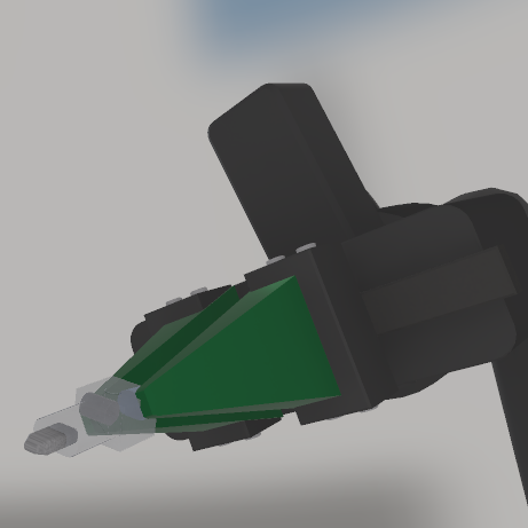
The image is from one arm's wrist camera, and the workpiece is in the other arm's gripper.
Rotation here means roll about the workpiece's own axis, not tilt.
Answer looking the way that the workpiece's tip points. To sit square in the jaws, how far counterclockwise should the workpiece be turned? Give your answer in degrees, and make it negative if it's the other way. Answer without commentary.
-31
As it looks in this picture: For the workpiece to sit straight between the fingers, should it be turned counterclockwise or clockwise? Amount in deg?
Counterclockwise, 31 degrees
